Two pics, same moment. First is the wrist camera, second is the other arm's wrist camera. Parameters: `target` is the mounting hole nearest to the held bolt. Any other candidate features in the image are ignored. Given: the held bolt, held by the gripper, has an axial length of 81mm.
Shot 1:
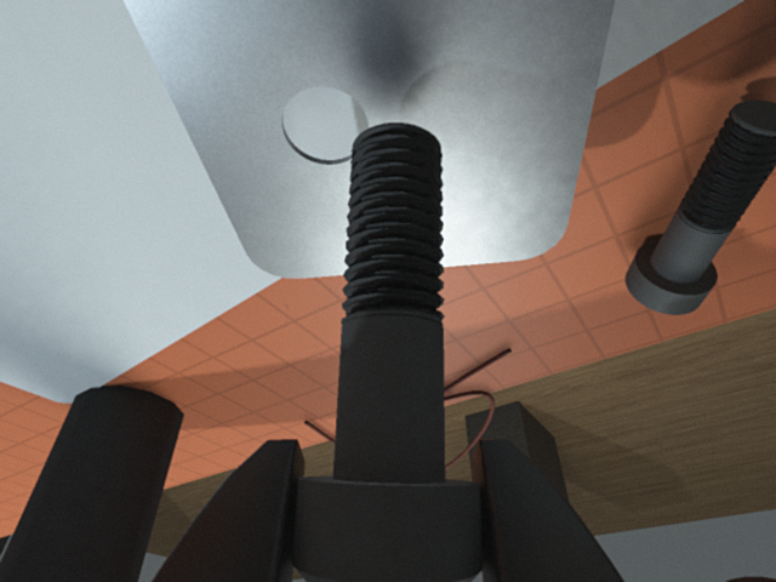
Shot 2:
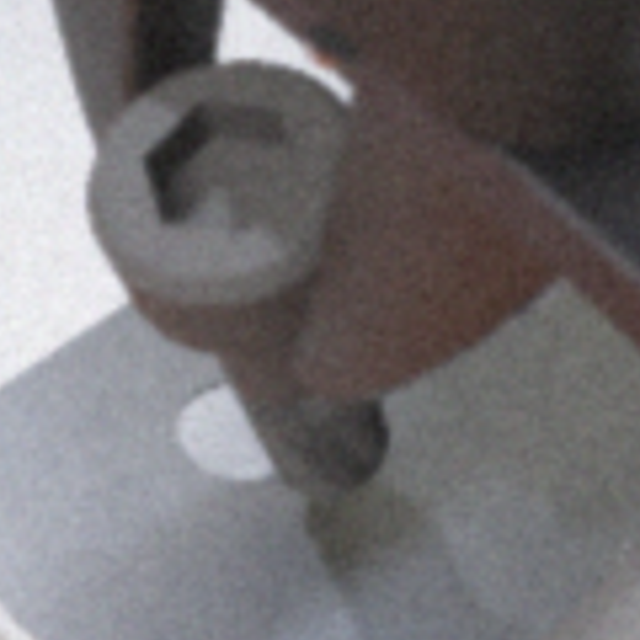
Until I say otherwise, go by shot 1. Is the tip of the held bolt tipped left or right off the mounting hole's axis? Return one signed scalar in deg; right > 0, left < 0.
-1
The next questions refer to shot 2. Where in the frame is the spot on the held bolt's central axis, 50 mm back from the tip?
(273, 300)
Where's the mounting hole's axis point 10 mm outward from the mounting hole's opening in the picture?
(245, 394)
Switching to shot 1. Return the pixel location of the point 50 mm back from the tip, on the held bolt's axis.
(391, 382)
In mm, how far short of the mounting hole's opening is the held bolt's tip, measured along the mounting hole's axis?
14 mm
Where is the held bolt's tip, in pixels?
(396, 149)
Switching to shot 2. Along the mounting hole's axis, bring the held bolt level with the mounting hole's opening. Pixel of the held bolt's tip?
(314, 488)
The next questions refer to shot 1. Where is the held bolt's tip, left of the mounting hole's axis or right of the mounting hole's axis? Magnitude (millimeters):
right, 16 mm
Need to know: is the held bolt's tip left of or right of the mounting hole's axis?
right
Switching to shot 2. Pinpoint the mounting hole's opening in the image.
(238, 428)
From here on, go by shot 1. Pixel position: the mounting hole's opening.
(325, 128)
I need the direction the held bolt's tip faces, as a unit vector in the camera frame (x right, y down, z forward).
[0.03, -0.95, 0.32]
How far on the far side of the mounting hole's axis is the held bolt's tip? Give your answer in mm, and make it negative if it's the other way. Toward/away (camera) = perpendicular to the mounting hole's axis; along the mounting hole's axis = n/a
-5
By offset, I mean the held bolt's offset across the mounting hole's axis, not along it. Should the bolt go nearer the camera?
No
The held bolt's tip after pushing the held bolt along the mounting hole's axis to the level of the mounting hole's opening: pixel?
(396, 115)
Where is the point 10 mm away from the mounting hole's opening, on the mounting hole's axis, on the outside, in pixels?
(321, 152)
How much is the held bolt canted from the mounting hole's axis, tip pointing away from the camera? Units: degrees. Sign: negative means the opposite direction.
-22
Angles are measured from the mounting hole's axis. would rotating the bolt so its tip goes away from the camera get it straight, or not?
yes
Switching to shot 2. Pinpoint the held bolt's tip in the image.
(328, 443)
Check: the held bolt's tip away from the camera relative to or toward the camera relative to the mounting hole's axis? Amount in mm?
toward, 8 mm
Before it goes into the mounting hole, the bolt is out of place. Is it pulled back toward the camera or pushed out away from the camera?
Pulled back
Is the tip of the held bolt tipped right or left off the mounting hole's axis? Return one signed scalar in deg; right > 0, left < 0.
15
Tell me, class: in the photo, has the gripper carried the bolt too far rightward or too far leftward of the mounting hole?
It has carried it too far rightward.
